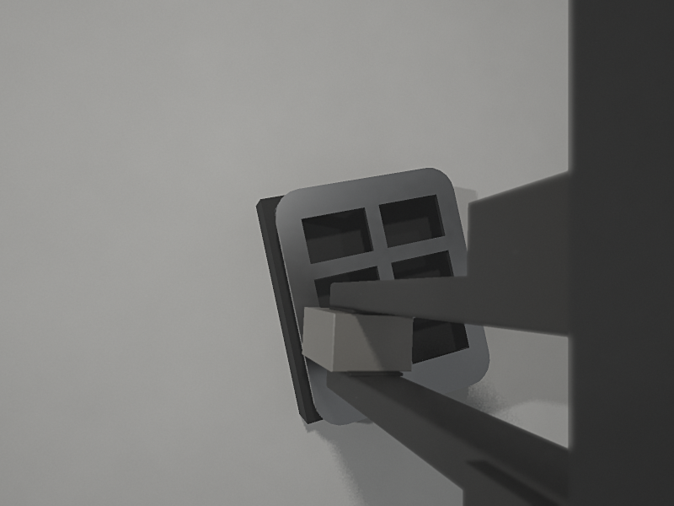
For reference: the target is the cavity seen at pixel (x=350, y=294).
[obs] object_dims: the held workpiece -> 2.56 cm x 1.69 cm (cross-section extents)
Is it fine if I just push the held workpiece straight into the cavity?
Not yet. Turn the held workpiece 15° counterclockwise, as seen from its rear end. Move the held workpiece 14.3 mm toward the top of the picture and 5.6 mm to the far side. Then guide it straight in.
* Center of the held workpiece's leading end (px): (336, 331)
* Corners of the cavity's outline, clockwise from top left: (313, 279), (377, 265), (386, 309), (323, 325)
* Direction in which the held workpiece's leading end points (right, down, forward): [-0.30, 0.06, 0.95]
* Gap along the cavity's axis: 7.1 mm
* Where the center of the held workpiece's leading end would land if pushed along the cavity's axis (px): (331, 329)
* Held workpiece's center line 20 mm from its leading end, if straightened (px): (353, 335)
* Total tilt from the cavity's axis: 2°
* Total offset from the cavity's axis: 15.4 mm
